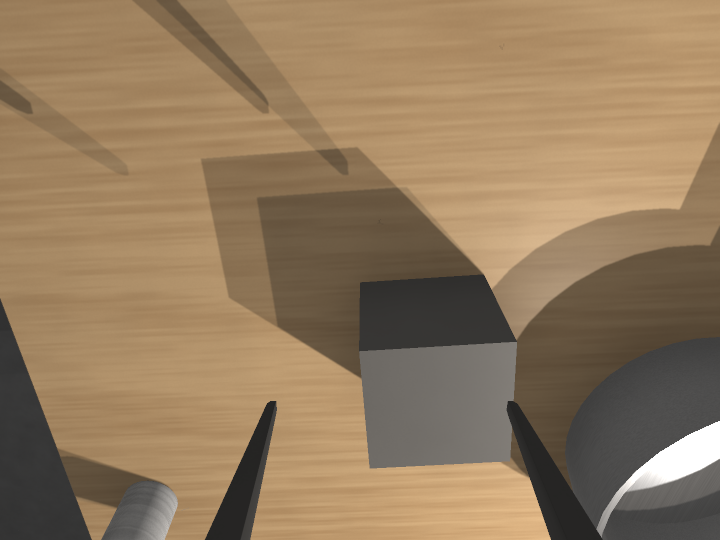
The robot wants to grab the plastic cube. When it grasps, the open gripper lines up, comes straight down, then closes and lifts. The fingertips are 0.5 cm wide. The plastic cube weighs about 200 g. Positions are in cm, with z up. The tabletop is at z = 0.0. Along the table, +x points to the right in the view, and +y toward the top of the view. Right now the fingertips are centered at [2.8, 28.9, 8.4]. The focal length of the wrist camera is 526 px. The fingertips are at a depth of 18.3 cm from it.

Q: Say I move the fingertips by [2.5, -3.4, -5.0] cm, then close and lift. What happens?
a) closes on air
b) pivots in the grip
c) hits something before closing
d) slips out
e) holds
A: e

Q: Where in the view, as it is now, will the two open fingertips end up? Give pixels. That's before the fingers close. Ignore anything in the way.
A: [352, 394] and [526, 394]

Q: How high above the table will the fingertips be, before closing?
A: 3.4 cm

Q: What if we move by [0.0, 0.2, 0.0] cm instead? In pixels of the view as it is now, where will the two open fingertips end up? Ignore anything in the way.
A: [276, 401] and [507, 401]

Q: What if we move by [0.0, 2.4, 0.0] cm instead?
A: [271, 347] and [515, 348]
